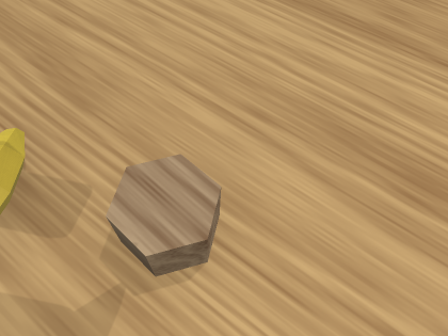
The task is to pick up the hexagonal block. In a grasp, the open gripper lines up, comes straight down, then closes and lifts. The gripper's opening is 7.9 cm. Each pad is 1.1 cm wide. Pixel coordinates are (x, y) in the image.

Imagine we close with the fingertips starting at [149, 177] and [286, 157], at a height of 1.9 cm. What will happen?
A finger hits the hexagonal block on the way in.
